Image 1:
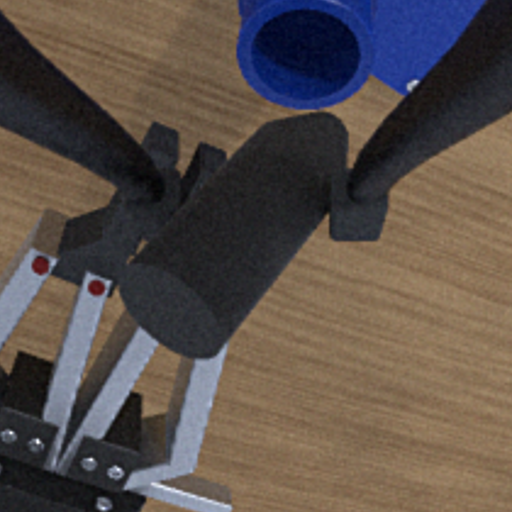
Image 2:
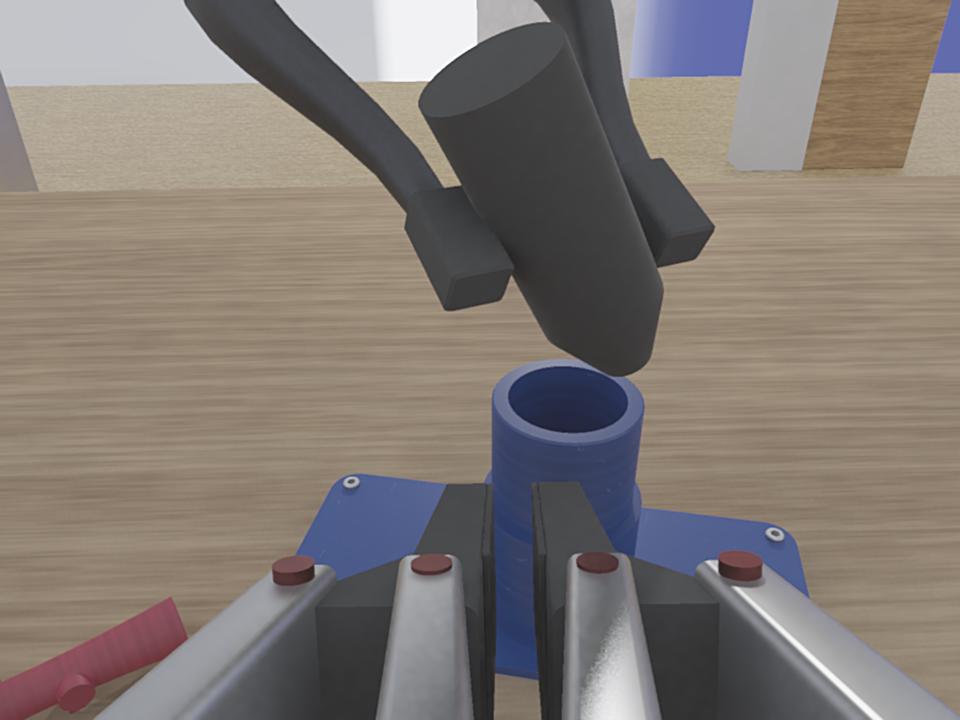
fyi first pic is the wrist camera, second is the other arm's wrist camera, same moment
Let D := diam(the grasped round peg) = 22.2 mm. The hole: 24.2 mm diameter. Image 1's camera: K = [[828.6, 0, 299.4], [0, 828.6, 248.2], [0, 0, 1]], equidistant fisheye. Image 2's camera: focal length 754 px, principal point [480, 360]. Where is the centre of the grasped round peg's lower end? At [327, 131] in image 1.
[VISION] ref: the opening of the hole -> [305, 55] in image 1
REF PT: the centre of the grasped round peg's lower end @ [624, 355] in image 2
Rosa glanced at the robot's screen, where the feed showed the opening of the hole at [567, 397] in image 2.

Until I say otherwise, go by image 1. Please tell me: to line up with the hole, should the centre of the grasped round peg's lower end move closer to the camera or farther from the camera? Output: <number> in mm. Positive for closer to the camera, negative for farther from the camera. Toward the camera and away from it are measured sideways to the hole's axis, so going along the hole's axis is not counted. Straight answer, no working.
10.3
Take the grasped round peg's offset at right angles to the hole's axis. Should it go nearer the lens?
Yes
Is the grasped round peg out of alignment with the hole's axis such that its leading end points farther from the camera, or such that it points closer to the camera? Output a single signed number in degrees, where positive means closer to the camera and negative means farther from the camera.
-2
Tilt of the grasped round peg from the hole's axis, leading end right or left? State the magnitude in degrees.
28° right
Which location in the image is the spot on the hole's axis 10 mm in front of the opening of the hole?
[304, 81]
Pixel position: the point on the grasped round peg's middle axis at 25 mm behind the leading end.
[268, 198]
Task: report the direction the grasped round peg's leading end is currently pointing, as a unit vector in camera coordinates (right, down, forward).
[0.48, -0.62, 0.62]
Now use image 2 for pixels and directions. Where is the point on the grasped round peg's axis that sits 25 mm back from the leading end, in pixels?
[577, 254]
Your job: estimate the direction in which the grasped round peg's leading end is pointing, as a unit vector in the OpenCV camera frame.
[0.43, 0.66, 0.62]
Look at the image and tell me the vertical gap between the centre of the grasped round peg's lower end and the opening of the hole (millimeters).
14.0
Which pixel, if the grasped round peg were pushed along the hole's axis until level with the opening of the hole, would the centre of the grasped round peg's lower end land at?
[618, 417]
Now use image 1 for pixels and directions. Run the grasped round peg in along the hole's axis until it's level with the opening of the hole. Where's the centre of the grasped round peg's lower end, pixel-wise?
[327, 93]
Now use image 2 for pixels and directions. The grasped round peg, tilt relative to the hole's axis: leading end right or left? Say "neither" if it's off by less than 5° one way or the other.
right
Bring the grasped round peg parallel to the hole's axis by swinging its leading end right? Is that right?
no
